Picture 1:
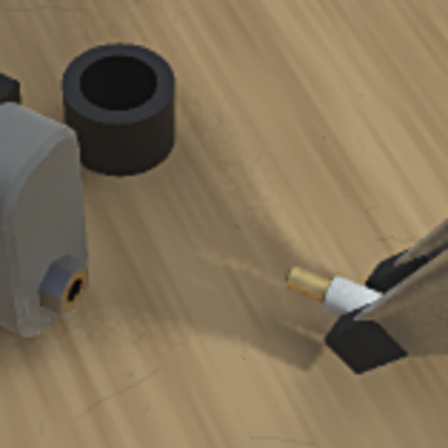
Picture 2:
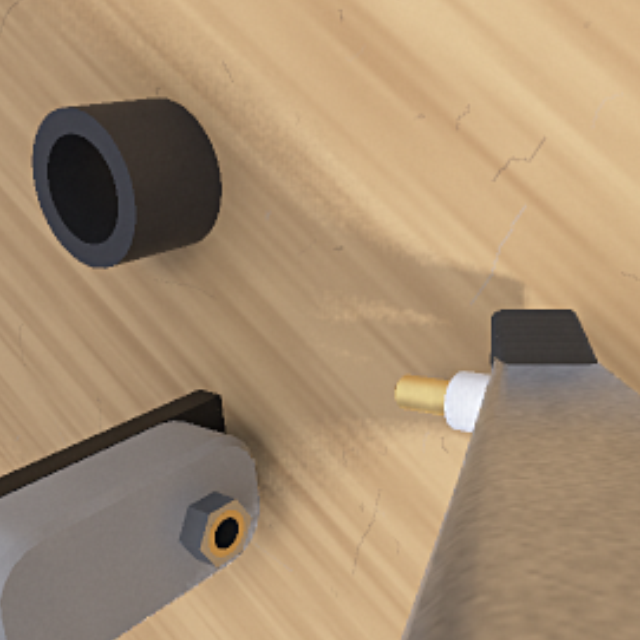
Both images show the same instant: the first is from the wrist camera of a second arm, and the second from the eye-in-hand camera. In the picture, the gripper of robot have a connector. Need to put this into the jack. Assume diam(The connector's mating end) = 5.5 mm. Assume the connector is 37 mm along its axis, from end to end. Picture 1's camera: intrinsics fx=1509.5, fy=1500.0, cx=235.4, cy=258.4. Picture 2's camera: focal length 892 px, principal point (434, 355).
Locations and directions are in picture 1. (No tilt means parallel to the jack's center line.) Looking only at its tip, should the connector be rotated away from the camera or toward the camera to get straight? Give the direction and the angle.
Away from the camera, 2°

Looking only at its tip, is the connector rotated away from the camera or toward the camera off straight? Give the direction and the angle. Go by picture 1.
Toward the camera, 2°

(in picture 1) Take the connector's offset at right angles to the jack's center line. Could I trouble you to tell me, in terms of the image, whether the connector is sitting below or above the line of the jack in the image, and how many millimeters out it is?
Above, 25 mm

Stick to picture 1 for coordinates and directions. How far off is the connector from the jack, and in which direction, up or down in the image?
25 mm up

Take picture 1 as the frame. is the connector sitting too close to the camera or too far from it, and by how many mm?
too far from the camera, 24 mm

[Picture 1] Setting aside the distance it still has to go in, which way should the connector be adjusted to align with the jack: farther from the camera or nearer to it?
Nearer
